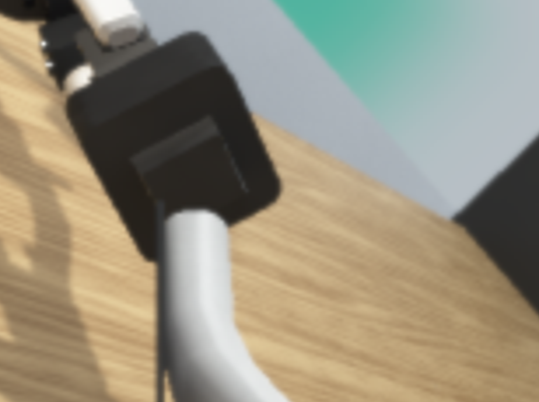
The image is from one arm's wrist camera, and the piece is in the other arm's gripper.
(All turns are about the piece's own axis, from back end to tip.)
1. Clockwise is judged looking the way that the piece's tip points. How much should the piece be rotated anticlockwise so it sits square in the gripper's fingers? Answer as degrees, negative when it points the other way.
12
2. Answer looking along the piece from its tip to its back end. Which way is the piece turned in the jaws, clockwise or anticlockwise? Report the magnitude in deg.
anticlockwise, 12 degrees
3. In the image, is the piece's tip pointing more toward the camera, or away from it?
toward
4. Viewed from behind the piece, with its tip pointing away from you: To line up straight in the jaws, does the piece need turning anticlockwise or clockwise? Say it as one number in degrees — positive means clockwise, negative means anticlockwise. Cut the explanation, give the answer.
-12
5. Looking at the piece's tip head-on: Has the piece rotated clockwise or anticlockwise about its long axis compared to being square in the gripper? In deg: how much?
anticlockwise, 12 degrees
